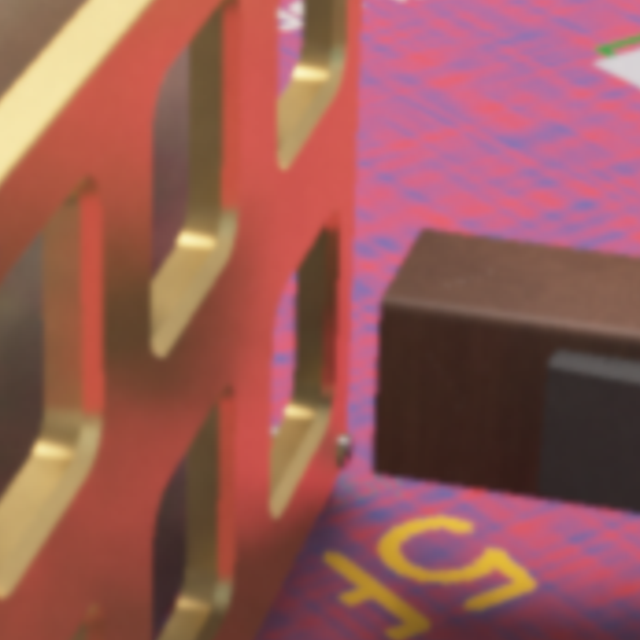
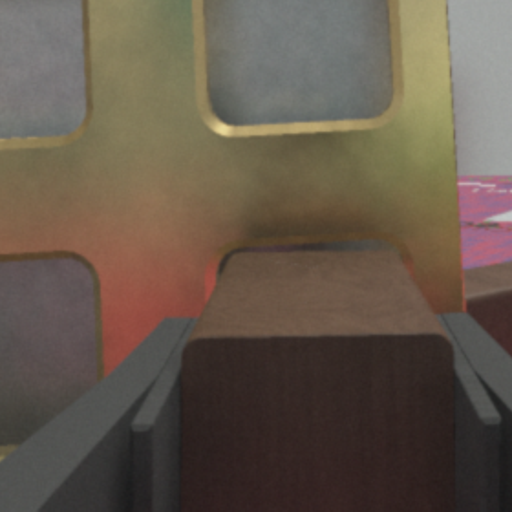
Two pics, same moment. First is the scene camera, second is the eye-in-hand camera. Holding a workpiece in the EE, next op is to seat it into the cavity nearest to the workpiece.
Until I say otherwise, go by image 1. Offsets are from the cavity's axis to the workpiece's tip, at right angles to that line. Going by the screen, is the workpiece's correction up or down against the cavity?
The correction is down on the screen.
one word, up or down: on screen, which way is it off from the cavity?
up
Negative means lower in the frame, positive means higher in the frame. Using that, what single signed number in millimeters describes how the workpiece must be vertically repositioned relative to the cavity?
-4.3 mm
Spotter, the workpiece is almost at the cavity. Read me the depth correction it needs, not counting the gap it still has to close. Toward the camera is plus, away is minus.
-2.0 mm
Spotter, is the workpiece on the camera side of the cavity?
Yes
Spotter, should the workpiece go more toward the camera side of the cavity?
No
